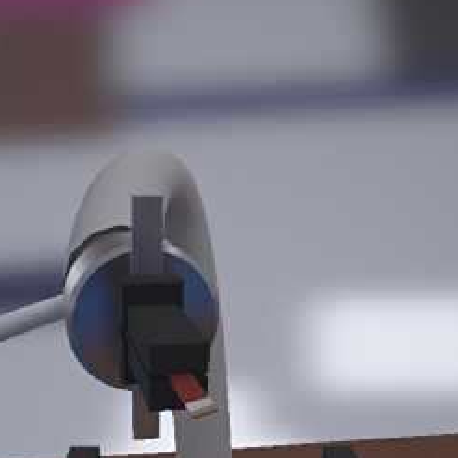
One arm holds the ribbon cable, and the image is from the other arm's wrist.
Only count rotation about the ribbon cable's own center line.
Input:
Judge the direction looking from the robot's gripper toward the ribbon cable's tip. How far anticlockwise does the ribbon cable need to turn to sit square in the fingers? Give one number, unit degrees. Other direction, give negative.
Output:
14.4

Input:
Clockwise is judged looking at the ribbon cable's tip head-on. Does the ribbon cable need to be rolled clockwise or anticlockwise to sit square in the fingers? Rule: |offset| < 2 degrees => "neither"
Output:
clockwise

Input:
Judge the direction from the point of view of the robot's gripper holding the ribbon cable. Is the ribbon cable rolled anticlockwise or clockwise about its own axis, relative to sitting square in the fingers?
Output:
clockwise

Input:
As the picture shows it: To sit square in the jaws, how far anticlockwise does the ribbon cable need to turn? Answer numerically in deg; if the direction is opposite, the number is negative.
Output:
-14.4
